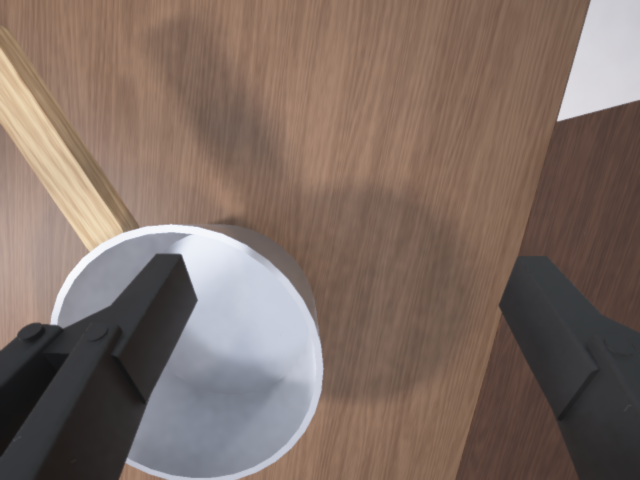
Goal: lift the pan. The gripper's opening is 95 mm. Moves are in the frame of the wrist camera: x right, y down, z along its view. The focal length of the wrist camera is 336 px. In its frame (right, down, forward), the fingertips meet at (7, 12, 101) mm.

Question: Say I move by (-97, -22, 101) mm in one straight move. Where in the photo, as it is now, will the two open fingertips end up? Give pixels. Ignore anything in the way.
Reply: (94, 223) and (247, 224)

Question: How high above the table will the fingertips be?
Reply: 25 mm

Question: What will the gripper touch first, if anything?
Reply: The pan

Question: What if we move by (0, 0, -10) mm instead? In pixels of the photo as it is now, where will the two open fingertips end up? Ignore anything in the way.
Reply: (176, 282) and (528, 287)

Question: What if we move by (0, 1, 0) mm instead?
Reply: (190, 283) and (507, 287)
